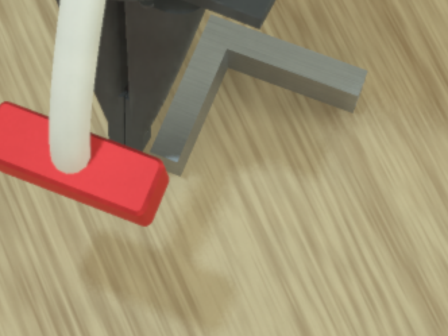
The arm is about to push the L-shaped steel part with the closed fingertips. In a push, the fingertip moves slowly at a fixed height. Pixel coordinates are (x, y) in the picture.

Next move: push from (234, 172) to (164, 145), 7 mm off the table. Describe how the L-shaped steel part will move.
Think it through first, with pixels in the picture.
In the picture, it goes mostly left.
The center of mass is at (242, 83).
The push's line passes below the center of mass.
Pushing left, below the center of mass, turns it clockwise.
Answer: It slides, and turns clockwise by about 25° (seen from above).
